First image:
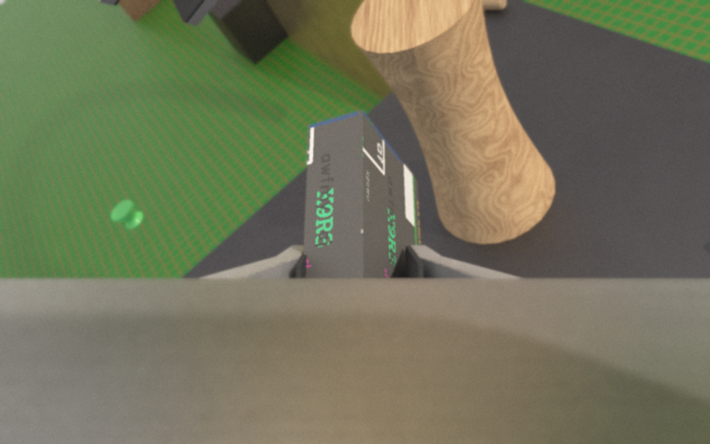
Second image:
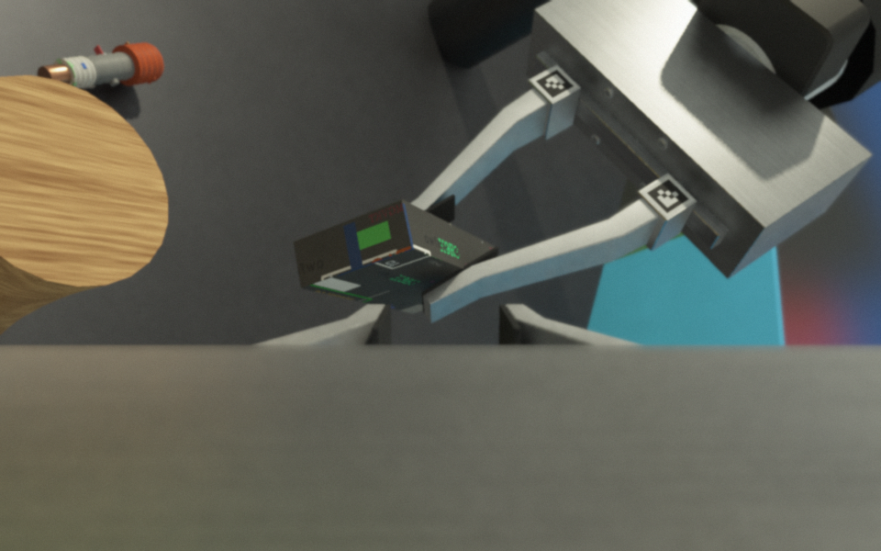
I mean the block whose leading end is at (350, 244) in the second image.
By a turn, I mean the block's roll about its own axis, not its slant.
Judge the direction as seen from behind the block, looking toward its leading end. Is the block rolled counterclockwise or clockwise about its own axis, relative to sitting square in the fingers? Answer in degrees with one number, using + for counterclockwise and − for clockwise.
26
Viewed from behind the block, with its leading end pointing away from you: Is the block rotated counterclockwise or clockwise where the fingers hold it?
Counterclockwise
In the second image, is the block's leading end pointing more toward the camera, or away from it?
Toward
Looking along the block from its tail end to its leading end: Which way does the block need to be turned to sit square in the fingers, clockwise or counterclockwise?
Clockwise
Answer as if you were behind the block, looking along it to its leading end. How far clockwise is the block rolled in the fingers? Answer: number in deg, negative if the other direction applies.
-26
